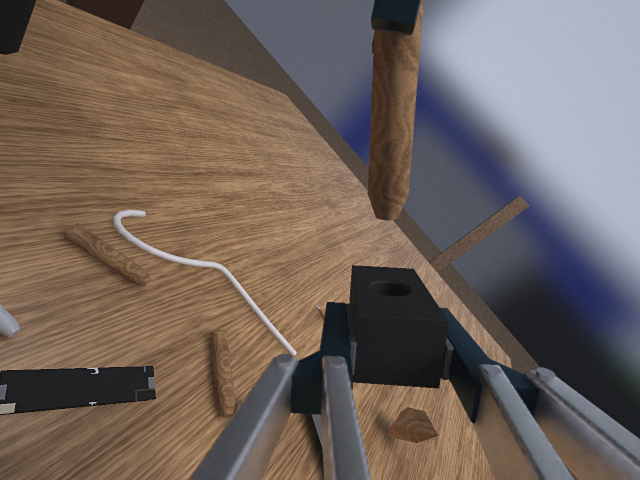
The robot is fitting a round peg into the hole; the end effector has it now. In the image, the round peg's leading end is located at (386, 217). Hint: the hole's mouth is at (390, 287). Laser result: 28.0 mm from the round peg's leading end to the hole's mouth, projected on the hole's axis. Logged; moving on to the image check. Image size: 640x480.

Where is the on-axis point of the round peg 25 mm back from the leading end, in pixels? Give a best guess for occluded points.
(390, 149)
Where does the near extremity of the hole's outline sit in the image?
(389, 294)
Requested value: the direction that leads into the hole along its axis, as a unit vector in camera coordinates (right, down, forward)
[-0.05, 0.97, 0.24]
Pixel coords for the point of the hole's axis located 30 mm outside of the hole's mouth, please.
(397, 213)
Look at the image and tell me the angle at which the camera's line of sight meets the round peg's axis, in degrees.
75
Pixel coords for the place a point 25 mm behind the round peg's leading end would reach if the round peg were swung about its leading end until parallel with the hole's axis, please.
(392, 149)
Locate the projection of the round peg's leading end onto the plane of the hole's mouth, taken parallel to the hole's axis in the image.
(380, 286)
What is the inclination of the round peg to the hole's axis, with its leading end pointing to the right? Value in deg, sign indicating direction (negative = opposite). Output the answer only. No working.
2
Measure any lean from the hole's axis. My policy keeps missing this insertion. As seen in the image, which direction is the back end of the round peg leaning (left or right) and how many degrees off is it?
Left, 2 degrees
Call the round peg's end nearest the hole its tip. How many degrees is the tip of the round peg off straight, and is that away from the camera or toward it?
5°, away from the camera
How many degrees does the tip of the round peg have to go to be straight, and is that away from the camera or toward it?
5°, toward the camera
